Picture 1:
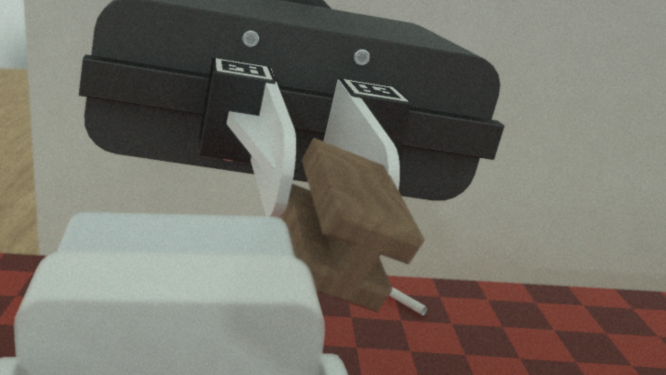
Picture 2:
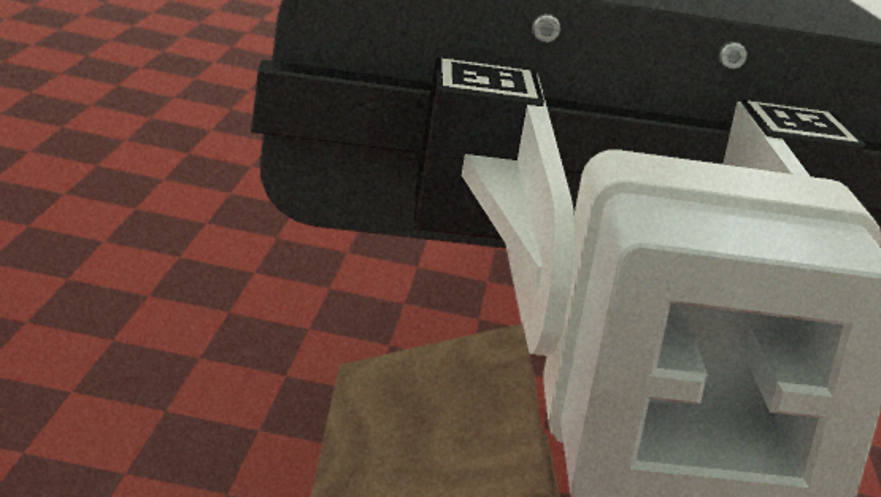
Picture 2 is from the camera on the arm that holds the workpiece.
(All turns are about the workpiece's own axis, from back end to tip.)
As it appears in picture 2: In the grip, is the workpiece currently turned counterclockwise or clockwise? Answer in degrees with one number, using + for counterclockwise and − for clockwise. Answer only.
14

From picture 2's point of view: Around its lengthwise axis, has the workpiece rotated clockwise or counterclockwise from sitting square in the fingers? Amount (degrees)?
counterclockwise, 14 degrees

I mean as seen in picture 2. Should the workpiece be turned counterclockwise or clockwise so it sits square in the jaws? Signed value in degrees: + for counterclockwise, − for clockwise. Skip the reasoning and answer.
-14

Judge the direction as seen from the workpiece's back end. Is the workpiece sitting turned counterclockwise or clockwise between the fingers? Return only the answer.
counterclockwise
